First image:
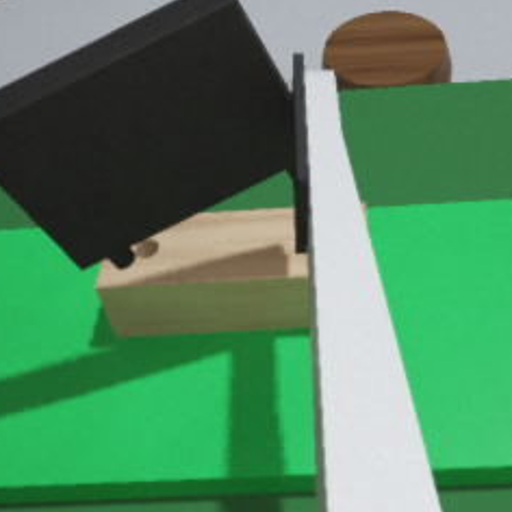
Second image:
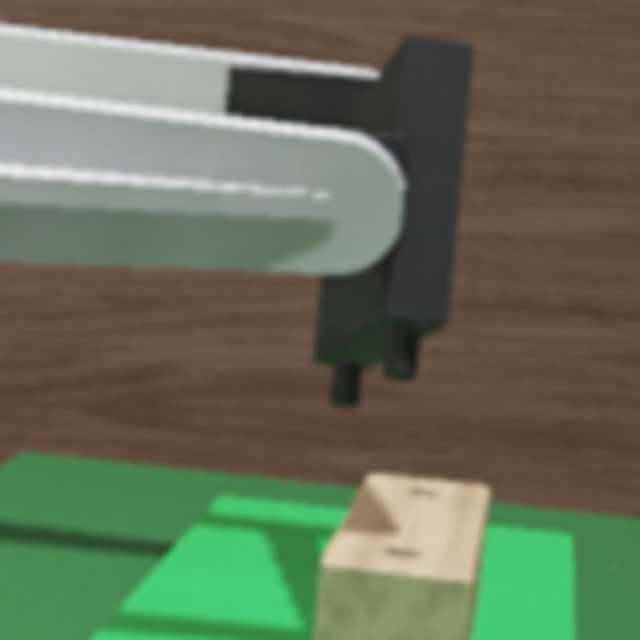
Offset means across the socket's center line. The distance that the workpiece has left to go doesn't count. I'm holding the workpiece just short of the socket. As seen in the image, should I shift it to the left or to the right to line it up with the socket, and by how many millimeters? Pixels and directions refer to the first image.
To the right, 2.4 mm
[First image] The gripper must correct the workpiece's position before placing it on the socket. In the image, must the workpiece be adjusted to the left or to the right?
To the right
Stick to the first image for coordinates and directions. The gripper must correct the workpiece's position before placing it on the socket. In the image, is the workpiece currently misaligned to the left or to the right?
To the left
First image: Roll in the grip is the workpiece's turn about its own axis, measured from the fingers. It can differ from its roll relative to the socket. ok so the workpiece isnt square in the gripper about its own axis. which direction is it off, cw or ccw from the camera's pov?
ccw
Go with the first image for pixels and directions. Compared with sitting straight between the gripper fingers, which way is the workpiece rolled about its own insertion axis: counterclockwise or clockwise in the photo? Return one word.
counterclockwise
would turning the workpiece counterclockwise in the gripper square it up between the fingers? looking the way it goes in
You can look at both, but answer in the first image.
no
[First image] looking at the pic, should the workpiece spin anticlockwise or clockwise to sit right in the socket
clockwise
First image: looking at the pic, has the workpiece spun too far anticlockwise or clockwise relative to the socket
anticlockwise
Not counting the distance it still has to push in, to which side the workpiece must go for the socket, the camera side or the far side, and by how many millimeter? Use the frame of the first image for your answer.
To the far side, 7.4 mm.
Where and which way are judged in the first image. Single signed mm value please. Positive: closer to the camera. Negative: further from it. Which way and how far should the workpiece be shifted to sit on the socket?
-7.4
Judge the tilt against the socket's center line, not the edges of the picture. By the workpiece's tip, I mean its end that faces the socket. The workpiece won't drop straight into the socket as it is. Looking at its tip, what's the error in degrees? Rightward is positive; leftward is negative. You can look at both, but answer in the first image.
+15°
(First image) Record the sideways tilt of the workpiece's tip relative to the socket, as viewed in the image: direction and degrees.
Right, 15°
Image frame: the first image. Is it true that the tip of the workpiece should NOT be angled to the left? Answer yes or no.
no
